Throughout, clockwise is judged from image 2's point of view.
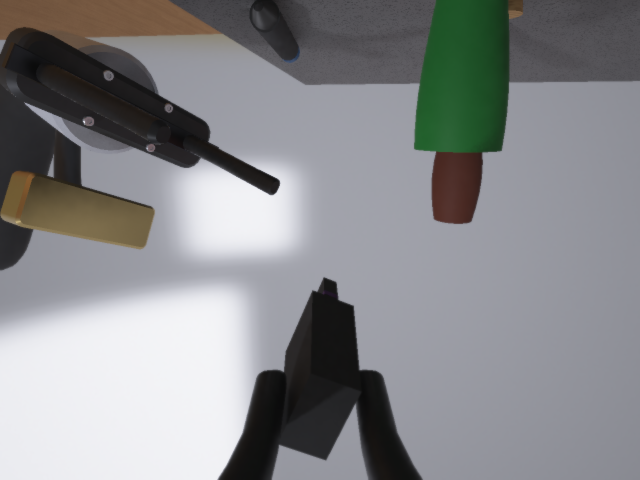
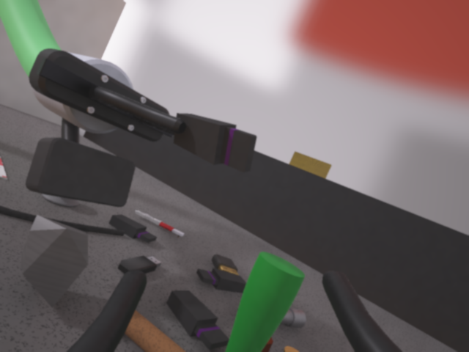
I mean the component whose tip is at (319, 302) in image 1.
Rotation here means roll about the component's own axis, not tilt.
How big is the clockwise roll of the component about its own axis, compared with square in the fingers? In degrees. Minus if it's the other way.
-22
